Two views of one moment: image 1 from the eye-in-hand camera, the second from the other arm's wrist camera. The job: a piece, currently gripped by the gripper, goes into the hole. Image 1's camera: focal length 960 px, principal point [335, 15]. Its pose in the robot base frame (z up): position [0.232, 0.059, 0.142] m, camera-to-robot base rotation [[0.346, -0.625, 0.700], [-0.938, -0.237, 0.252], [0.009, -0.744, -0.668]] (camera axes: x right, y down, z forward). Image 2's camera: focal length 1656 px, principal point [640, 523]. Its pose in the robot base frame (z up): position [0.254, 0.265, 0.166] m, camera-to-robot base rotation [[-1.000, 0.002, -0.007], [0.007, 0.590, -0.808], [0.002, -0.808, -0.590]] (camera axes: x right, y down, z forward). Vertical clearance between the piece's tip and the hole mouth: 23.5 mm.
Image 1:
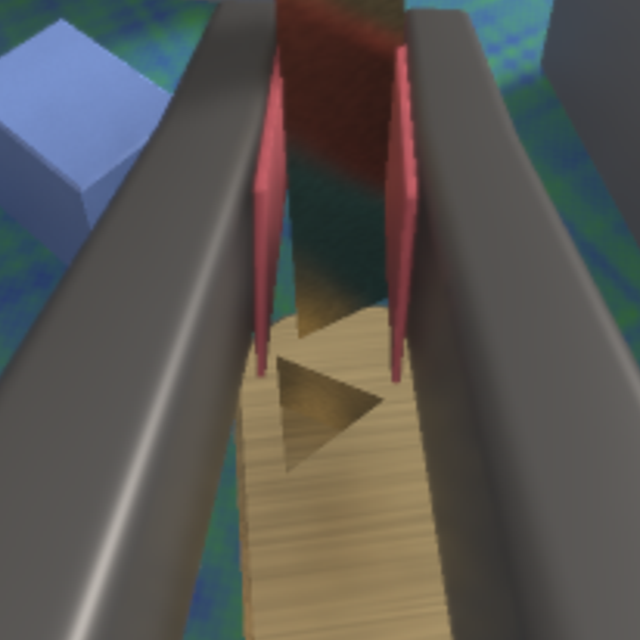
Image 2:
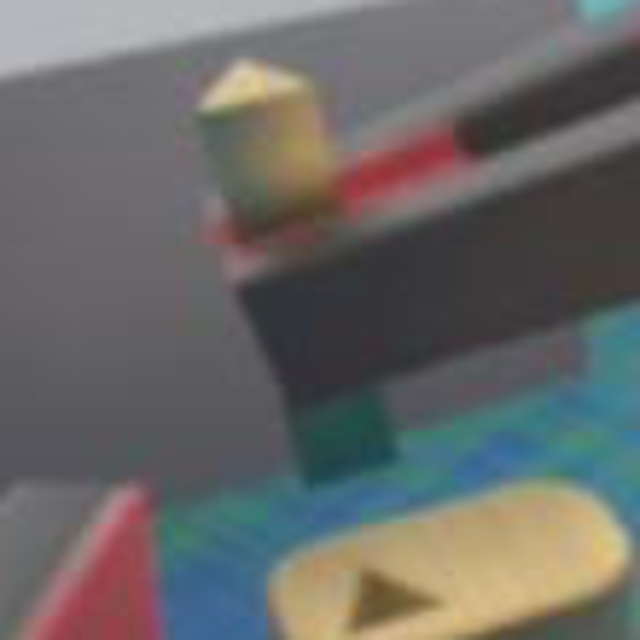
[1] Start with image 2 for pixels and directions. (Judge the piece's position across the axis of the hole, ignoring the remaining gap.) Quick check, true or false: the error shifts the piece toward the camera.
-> False
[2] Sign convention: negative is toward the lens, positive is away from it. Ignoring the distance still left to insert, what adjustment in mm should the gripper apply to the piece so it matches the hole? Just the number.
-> -1.7
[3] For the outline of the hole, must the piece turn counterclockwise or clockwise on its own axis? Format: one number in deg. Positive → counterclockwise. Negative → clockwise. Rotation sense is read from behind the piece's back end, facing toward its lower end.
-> +9
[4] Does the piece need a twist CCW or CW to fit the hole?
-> It needs a 9° twist CCW.
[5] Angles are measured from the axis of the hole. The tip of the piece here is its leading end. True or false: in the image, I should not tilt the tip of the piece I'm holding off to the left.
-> False
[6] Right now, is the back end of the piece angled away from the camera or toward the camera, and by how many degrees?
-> Toward the camera, 3 degrees
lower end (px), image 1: [333, 292]
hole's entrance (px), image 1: [315, 407]
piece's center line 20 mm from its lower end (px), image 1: [329, 172]
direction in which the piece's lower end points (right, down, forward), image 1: [0.02, 0.81, 0.58]
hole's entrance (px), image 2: [386, 602]
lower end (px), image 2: [347, 460]
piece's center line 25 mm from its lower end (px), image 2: [306, 303]
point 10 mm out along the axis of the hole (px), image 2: [380, 545]
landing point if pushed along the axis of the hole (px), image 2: [364, 597]
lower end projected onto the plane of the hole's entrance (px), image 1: [332, 388]
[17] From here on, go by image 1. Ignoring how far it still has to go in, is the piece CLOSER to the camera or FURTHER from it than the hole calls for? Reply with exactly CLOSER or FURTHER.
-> FURTHER
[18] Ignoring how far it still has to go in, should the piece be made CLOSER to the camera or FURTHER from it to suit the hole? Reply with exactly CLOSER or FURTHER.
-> CLOSER
